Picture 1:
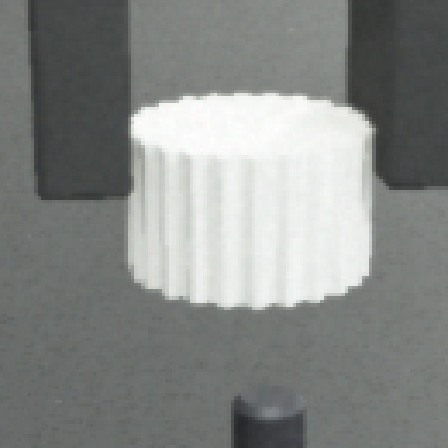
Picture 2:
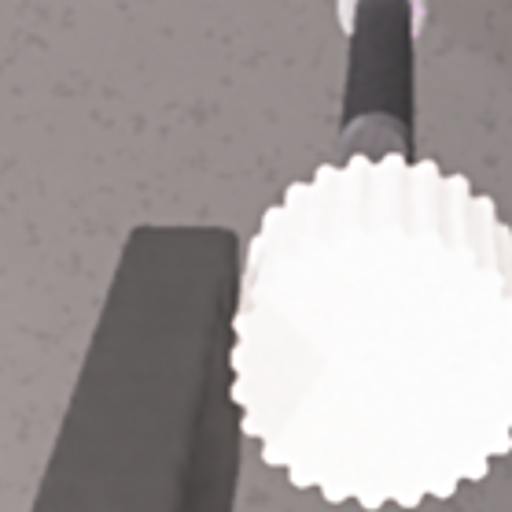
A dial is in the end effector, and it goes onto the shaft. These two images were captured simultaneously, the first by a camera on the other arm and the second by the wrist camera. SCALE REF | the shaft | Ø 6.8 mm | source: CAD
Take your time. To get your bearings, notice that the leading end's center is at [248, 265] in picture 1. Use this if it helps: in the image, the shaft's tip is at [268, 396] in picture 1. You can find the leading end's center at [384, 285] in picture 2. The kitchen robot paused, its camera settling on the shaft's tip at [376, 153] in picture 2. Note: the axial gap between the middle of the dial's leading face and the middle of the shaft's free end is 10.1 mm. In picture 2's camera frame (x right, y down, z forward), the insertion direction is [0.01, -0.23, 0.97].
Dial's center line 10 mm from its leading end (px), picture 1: [249, 161]
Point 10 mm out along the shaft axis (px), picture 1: [269, 293]
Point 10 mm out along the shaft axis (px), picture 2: [374, 199]
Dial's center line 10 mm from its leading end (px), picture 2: [382, 345]
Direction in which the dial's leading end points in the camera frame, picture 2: [0.01, -0.23, 0.97]
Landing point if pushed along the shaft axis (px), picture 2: [385, 234]
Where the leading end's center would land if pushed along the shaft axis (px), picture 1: [248, 365]
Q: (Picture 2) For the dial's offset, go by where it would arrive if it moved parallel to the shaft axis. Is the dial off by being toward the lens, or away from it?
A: Away from the lens, 7 mm.
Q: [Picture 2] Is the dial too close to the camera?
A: No.
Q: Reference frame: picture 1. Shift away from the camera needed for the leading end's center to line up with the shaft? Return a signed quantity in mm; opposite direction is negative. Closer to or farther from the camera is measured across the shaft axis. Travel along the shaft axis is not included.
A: -7
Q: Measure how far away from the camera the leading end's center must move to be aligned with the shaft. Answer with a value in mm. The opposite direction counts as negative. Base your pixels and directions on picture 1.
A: -7
